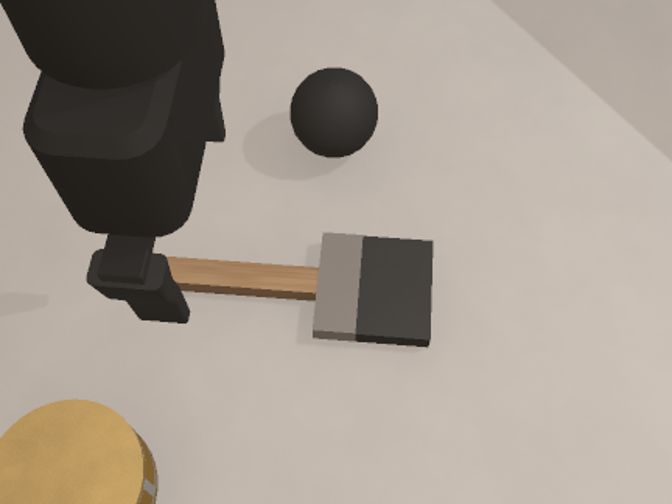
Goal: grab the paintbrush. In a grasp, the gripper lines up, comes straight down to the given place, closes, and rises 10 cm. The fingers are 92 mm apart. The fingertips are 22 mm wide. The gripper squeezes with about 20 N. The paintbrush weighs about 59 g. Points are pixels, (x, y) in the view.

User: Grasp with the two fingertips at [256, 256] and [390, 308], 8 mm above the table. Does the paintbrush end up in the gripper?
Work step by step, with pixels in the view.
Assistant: Way in: a finger hits the paintbrush at [386, 322].
Answer: No.
